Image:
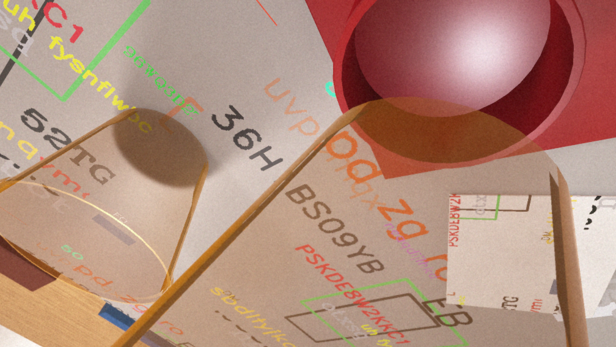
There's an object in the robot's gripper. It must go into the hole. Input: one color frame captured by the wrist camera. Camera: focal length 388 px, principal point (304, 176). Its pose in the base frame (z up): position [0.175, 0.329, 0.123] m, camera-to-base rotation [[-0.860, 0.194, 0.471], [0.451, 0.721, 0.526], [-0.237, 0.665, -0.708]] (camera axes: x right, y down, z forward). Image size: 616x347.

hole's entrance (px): (446, 81)
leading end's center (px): (428, 191)
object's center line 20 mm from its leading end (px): (396, 274)
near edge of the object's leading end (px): (419, 97)
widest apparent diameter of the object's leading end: 257 px
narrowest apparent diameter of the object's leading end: 148 px
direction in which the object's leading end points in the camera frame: [0.46, -0.73, 0.50]
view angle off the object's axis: 54°
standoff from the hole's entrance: 30.3 mm
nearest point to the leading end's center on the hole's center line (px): (450, 160)
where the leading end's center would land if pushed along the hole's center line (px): (430, 111)
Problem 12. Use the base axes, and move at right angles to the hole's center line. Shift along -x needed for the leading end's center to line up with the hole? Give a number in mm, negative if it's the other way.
6.0
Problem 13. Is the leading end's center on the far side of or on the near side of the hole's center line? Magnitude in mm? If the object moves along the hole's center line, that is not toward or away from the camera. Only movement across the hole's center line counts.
far side, 8.3 mm
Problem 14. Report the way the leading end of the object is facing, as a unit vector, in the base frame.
[-0.30, -0.06, -0.95]
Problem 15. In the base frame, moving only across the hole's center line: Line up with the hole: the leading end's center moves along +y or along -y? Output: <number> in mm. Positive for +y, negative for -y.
-7.0
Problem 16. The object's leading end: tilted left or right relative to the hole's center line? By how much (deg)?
right, 16°
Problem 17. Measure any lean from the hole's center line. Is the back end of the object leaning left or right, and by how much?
Left, 16°
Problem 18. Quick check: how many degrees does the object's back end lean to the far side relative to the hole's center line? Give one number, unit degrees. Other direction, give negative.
8
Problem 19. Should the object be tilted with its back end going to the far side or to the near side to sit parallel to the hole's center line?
near side
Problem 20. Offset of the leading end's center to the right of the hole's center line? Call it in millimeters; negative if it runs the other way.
-4.1
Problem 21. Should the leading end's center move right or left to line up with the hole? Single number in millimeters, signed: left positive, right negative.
-4.1
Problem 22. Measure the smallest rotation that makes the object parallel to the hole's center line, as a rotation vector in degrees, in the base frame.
[3, -17, 0]
